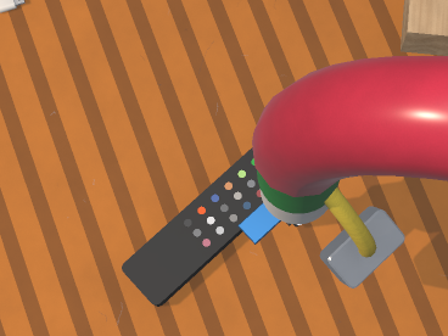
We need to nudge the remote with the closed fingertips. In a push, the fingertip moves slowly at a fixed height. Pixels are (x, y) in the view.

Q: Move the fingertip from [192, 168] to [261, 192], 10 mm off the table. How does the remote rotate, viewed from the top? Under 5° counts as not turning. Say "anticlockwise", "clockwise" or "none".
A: clockwise
